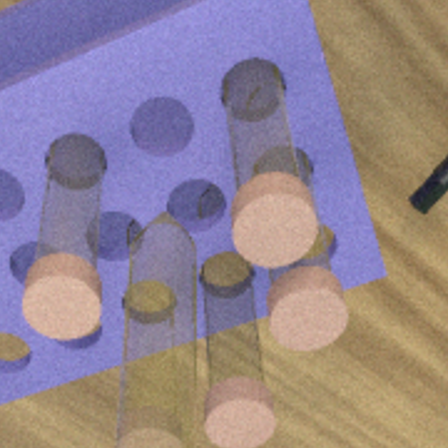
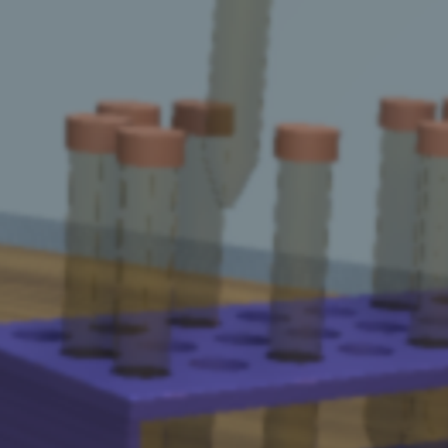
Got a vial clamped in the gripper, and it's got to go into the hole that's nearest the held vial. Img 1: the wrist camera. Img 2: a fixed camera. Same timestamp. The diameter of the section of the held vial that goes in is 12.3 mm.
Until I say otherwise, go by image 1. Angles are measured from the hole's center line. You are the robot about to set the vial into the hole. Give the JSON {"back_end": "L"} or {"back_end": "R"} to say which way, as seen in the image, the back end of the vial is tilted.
{"back_end": "L"}
